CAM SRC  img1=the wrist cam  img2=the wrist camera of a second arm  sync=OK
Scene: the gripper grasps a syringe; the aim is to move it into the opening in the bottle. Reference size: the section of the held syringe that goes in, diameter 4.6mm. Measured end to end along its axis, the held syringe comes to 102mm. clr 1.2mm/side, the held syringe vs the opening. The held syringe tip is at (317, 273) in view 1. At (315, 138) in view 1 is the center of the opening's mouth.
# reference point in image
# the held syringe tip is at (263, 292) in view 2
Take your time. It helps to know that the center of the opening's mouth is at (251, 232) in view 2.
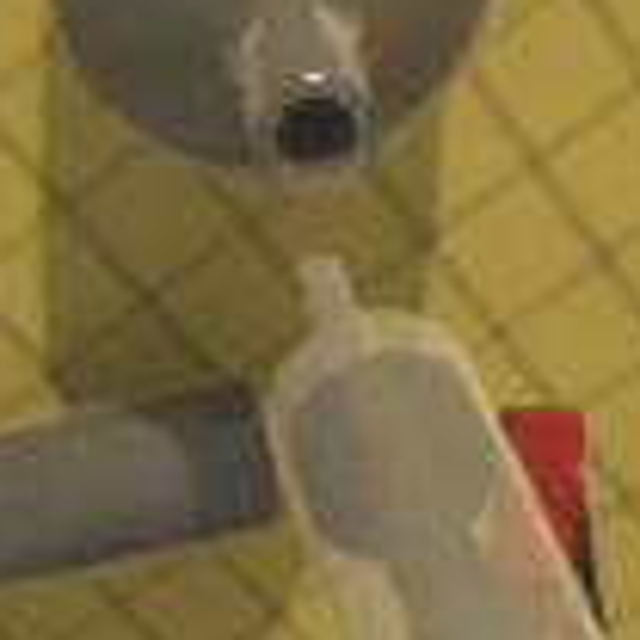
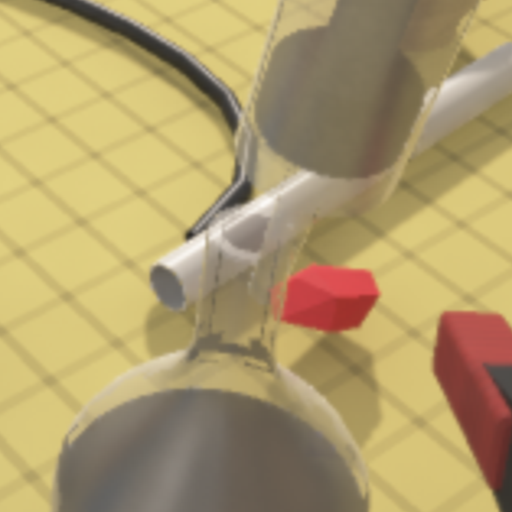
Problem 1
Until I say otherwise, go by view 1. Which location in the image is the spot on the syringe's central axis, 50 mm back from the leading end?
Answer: (461, 628)

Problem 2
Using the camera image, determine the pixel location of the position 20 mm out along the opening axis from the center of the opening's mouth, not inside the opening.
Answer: (338, 233)

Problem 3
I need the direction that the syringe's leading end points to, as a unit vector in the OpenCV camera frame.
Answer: [-0.17, -0.66, 0.73]

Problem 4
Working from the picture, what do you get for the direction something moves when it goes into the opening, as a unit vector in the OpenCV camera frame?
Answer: [-0.06, -0.60, 0.80]

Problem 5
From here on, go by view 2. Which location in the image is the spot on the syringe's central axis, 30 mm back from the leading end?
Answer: (341, 91)

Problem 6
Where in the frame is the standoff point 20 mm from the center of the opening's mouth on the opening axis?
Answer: (273, 95)

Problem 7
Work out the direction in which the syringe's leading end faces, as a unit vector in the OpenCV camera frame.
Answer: [-0.12, 0.60, 0.79]

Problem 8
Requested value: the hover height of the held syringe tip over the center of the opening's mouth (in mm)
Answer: 1.1 mm

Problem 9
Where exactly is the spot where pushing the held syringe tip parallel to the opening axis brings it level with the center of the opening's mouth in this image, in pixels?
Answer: (262, 299)

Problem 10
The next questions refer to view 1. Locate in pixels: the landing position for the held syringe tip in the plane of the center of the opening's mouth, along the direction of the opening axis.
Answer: (316, 267)

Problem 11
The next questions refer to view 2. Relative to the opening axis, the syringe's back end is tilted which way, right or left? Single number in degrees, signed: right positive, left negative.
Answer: 7

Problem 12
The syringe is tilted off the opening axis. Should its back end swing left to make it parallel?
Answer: Yes

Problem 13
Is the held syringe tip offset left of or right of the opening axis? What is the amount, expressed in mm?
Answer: Right, 2.5 mm

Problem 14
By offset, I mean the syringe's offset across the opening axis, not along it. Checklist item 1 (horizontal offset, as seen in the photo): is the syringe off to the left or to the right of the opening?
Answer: Right

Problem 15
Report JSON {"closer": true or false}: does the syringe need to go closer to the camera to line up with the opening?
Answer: {"closer": false}

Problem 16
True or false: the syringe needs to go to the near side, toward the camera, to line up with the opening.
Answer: False

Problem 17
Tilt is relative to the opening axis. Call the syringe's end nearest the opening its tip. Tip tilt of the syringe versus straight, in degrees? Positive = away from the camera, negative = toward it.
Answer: +4°

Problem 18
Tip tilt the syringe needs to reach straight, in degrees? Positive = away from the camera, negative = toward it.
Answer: -4°
